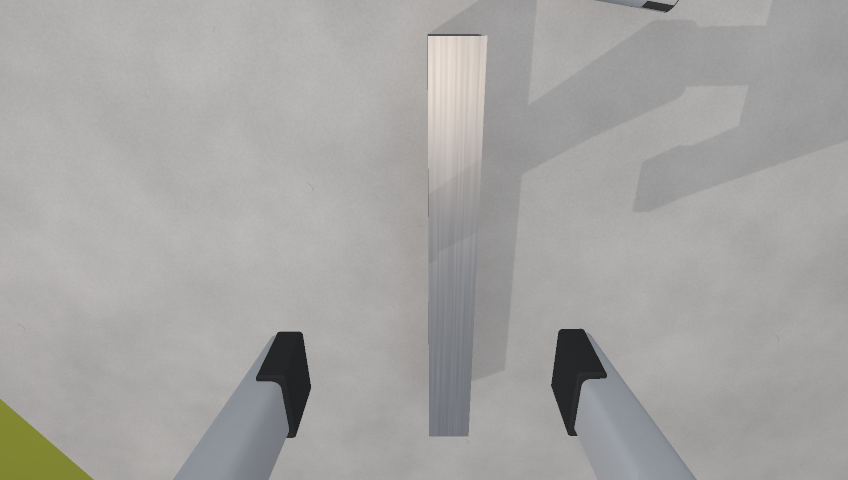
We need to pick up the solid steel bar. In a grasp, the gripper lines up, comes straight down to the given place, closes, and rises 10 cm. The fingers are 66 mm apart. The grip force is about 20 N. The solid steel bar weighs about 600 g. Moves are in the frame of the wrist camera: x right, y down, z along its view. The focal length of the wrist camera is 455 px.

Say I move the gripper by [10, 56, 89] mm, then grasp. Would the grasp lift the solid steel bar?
No

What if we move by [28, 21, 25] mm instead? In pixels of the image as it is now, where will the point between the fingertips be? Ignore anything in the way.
[516, 405]

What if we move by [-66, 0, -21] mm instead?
[133, 383]

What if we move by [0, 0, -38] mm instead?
[433, 414]
